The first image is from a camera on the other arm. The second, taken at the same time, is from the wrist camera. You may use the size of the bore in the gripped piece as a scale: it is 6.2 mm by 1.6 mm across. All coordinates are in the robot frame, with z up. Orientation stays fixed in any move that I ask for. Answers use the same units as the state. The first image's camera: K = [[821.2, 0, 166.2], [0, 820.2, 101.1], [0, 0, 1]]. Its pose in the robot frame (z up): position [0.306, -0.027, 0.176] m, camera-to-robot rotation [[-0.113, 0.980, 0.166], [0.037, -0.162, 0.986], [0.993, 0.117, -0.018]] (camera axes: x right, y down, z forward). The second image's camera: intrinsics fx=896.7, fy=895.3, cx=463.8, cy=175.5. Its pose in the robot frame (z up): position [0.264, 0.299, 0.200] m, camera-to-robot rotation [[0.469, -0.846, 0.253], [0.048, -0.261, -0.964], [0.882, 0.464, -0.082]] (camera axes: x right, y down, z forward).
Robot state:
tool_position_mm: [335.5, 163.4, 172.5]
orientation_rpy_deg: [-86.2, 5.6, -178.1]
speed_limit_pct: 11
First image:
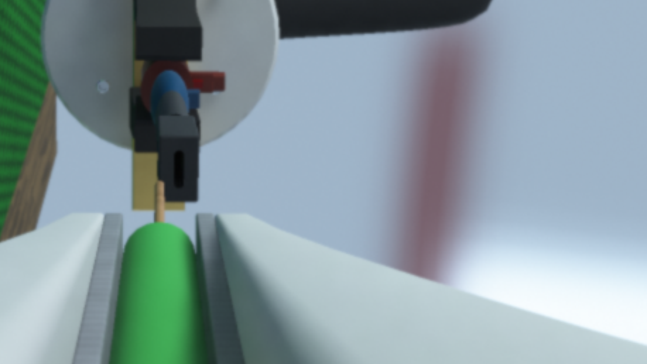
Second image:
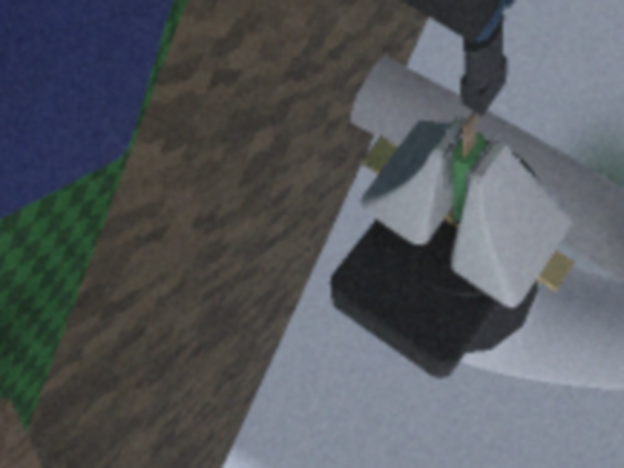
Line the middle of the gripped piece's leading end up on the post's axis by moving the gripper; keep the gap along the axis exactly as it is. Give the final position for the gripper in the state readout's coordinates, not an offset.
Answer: [335.0, 163.3, 169.4]
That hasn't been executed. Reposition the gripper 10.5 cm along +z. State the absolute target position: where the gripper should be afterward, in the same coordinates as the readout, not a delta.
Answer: [335.5, 163.4, 277.5]
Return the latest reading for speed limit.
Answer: 11%
